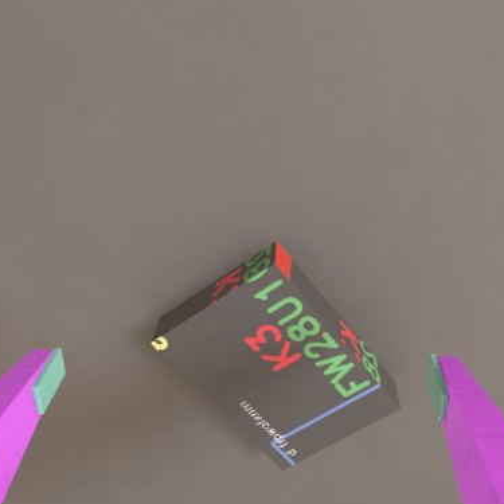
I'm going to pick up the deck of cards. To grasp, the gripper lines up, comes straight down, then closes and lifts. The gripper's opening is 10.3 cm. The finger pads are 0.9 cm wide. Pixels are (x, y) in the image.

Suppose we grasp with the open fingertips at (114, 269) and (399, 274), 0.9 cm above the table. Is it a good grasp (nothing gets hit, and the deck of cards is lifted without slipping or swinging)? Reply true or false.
false
